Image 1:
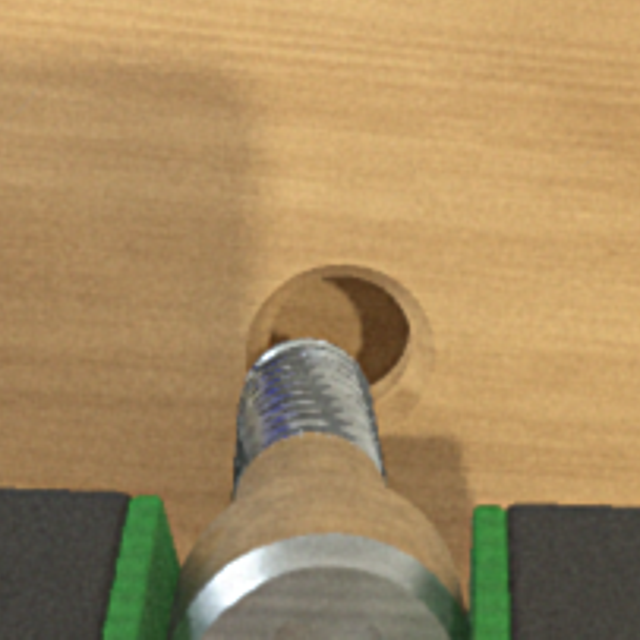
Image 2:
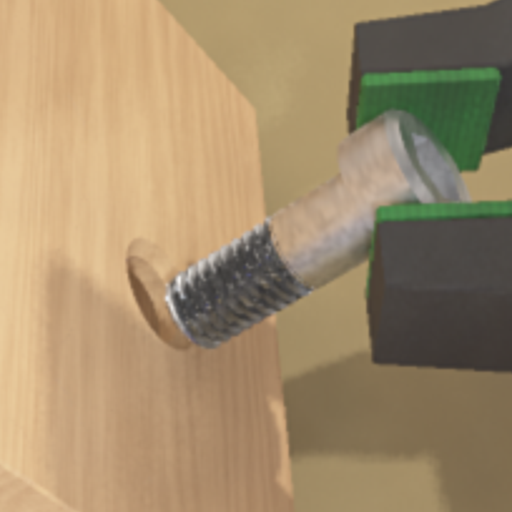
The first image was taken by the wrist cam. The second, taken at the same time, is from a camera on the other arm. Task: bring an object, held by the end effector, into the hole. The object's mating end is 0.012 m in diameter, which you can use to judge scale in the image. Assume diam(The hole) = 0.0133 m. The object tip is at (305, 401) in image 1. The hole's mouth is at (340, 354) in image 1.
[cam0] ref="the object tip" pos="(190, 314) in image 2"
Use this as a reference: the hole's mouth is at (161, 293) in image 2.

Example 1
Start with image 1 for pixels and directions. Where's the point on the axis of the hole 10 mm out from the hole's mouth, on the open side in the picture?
(341, 414)
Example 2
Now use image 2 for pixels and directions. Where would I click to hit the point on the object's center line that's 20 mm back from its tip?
(304, 246)
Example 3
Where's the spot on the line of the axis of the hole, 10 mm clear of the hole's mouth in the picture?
(221, 265)
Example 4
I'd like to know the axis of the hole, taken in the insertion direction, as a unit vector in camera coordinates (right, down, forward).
[-0.79, 0.38, 0.48]
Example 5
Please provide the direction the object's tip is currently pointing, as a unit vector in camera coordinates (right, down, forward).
[-0.72, 0.46, 0.52]
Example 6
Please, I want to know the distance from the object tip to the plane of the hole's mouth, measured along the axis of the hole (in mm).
2.5
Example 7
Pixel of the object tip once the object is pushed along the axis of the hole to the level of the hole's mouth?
(175, 321)
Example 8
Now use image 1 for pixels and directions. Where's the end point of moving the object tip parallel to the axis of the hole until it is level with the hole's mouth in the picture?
(305, 386)
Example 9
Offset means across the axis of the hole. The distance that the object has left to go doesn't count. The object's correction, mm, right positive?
3.1 mm
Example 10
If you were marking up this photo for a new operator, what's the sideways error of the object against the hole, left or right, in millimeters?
Left, 3.1 mm
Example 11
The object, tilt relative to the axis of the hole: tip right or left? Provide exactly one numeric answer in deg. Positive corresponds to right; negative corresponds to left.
-3
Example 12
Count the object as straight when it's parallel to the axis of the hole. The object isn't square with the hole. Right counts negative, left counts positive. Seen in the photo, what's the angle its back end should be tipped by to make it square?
3°
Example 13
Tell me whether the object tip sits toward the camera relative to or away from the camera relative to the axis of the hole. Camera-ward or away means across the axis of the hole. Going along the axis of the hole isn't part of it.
away
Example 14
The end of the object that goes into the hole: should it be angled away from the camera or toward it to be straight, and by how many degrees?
Toward the camera, 6°
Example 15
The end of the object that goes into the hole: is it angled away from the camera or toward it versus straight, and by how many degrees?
Away from the camera, 6°
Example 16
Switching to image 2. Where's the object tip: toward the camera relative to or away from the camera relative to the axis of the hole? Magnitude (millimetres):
0.4 mm away
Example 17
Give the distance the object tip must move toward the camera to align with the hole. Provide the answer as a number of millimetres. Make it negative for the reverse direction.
+0.4
